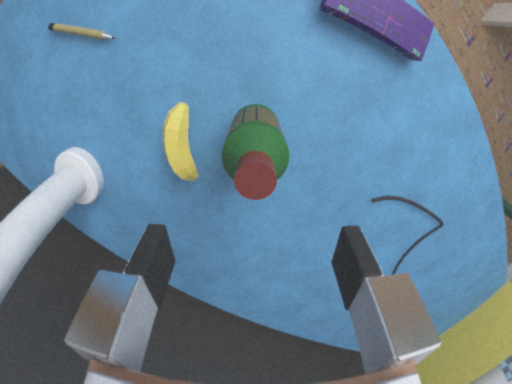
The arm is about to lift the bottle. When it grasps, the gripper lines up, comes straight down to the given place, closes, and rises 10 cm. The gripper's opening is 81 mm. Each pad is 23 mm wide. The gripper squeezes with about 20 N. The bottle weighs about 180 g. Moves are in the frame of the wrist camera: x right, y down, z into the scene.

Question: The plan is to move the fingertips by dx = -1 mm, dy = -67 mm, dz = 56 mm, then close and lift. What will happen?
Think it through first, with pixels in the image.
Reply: Open fingertips: (197, 134) and (308, 135)
Their height above the table: 107 mm
Way in: clear.
The fingers overlap it by 28 mm from their tips.
They meet a corner or a slope.
That's too steep for friction to hold.
Answer: It slips out of the fingers as they lift.
